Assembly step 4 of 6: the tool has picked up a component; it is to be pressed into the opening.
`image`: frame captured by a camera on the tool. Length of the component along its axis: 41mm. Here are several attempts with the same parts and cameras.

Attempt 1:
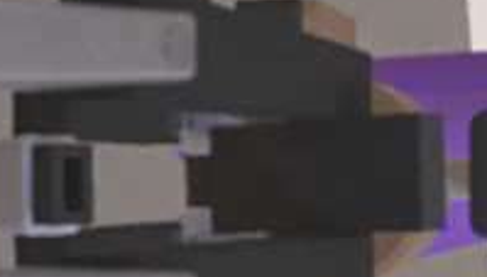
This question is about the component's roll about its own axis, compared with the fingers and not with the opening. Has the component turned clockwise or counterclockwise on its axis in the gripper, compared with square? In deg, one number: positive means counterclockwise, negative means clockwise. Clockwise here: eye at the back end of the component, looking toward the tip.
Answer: 0
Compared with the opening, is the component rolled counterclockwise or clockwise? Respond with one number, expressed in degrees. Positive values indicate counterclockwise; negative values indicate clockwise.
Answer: 0
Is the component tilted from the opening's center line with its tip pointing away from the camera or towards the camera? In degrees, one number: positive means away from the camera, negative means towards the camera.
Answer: -13

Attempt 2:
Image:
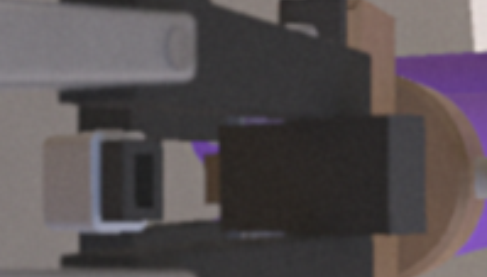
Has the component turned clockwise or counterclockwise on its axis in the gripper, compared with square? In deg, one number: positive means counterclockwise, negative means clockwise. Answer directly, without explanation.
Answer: 0
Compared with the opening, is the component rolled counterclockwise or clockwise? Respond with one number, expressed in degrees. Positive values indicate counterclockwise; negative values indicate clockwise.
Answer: 0
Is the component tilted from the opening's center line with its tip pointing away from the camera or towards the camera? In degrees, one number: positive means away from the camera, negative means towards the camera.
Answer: 0

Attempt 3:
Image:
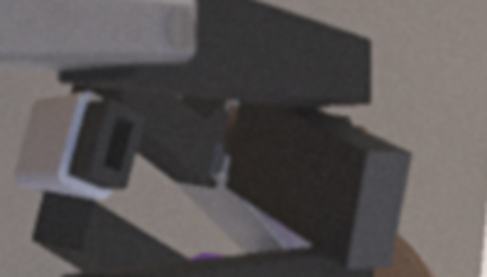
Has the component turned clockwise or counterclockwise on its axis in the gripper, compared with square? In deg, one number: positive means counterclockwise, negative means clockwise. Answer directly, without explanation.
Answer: -2
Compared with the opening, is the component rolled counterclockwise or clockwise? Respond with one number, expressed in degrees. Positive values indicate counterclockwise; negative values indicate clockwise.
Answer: 19
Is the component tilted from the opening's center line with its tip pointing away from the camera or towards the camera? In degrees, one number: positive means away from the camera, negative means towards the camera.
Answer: 12

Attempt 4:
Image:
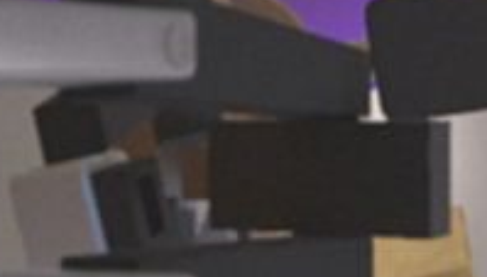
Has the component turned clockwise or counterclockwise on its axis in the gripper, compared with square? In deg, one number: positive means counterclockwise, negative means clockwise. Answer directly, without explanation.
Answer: 4
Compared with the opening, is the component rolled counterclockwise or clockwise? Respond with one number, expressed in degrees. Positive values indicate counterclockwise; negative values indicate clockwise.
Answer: -10
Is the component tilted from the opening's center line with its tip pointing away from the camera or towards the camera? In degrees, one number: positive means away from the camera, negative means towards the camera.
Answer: -3

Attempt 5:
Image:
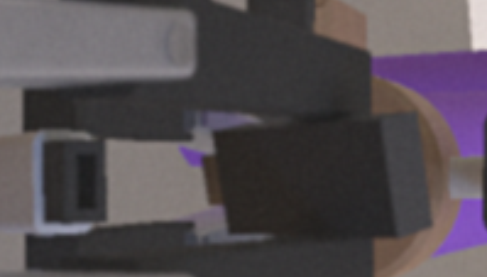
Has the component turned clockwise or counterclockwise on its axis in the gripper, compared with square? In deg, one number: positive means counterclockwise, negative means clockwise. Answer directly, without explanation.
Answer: 11
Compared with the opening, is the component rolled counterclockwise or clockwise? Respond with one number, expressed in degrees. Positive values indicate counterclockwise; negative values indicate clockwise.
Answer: 11
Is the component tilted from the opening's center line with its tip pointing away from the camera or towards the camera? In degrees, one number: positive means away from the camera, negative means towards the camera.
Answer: 0

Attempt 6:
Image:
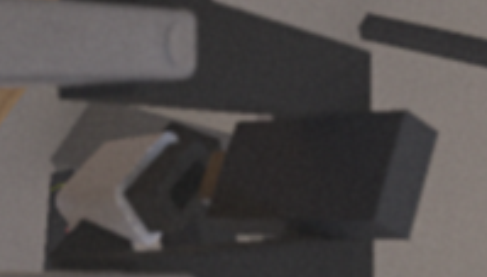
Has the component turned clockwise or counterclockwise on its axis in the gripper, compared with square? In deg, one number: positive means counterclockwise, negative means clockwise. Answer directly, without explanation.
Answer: -24
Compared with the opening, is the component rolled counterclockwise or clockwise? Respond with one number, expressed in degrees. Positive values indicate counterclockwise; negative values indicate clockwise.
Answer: 28
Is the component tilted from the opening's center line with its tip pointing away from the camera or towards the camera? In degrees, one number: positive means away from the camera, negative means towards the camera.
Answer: 4

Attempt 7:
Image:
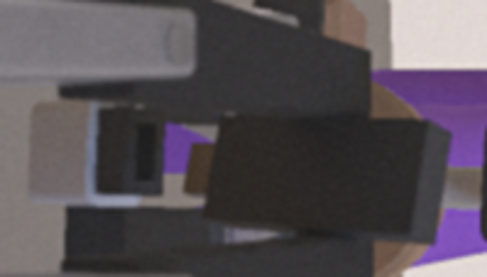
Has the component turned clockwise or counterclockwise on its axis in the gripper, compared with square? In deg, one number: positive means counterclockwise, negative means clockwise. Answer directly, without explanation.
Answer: -14
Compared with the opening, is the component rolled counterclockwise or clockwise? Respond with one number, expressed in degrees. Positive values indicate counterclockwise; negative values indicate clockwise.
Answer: -11
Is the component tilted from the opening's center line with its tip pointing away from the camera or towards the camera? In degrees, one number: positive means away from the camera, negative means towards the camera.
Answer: -8

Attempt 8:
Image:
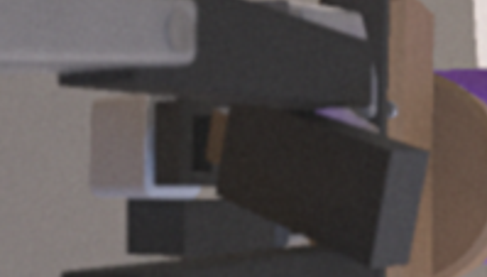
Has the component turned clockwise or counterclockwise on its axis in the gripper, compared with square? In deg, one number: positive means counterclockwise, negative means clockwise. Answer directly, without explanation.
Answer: 0
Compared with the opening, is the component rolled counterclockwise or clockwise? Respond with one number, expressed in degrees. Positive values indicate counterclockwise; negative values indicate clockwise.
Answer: 2
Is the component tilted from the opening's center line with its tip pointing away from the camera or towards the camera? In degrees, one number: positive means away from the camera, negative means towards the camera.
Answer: 3
